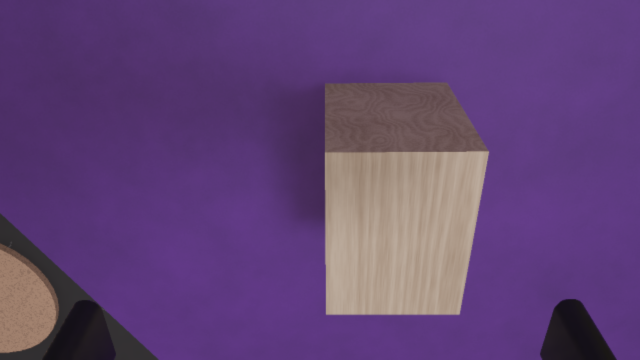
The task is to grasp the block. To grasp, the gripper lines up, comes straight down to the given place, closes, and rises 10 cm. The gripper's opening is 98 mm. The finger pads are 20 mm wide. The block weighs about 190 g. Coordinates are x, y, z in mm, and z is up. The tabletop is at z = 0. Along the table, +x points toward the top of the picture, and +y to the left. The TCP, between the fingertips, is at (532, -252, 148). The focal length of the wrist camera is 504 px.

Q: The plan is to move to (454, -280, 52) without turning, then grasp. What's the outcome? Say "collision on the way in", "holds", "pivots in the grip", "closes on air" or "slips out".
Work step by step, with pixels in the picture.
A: Open fingertips: (280, 292) and (490, 291)
Their height above the table: 52 mm
Way in: clear.
The fingers overlap it by 18 mm from their tips.
Width at the pads: 57 mm
Once gripped, the pads press on it head-on.
Weight: about 190 g
Center of mass: (389, 193), 39 mm horizontally from the middle of where it's gripped
The pads can hold that.
Answer: holds
